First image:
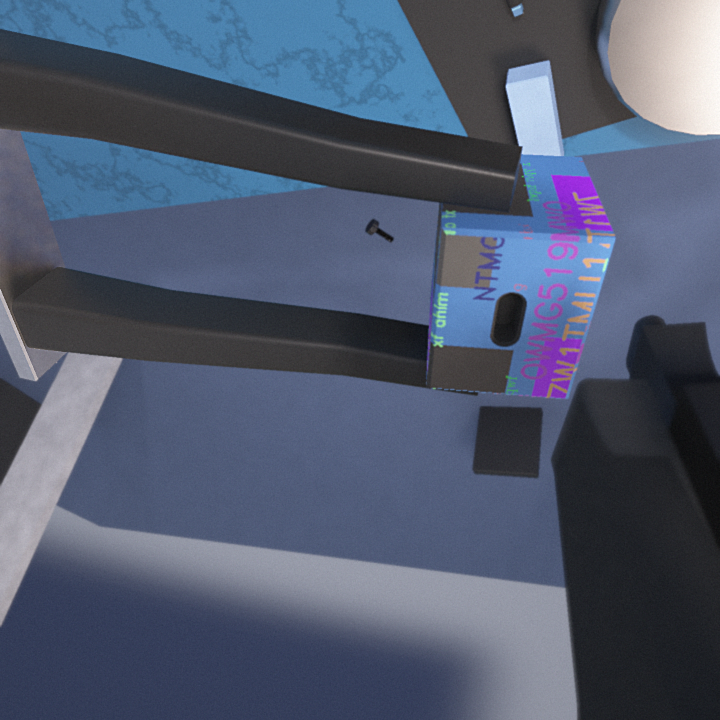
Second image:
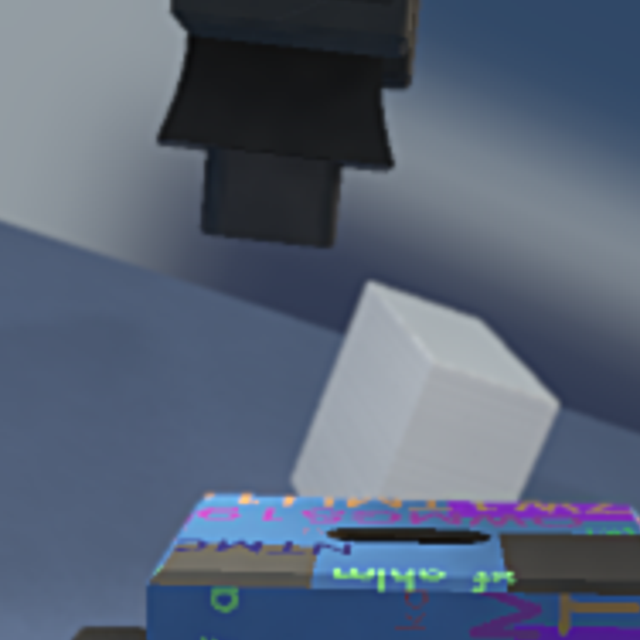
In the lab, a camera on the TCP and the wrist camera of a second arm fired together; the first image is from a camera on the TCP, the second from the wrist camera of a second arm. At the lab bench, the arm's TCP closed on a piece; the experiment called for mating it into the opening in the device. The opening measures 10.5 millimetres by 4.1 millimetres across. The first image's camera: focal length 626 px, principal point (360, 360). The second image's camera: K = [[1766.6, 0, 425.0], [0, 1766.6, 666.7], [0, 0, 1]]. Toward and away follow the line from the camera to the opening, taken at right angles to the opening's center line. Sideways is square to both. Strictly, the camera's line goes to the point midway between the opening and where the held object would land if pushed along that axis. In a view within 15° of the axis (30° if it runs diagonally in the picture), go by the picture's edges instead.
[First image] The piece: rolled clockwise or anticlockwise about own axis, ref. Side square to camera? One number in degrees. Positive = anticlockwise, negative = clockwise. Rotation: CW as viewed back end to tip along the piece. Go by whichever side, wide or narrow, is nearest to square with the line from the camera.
-26
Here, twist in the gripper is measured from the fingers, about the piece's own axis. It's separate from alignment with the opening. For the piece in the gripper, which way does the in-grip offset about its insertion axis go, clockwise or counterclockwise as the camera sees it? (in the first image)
counterclockwise
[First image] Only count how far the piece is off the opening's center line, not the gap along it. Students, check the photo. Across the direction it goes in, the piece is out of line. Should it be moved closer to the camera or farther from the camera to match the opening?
Farther
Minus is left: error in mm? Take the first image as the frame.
18.3 mm
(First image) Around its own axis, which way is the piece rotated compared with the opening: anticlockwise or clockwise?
Anticlockwise
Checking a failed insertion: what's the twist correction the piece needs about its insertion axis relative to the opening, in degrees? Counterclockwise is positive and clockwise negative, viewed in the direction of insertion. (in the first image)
-7°
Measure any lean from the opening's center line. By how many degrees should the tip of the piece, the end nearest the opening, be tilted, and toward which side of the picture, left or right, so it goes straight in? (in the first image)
3° to the right
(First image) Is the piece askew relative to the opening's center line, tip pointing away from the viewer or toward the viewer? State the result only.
Toward
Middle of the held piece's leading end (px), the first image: (643, 342)
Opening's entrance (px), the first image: (508, 320)
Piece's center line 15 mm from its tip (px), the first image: (681, 427)
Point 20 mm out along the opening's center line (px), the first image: (517, 398)
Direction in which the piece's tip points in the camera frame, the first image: [0.03, -0.69, 0.72]
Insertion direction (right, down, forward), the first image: [0.11, -0.63, 0.77]
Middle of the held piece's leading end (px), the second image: (267, 241)
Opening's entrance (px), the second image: (408, 535)
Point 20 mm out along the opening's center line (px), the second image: (414, 242)
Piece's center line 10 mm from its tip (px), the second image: (279, 103)
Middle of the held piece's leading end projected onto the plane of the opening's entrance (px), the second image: (267, 491)
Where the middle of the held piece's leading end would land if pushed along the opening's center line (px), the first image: (615, 270)
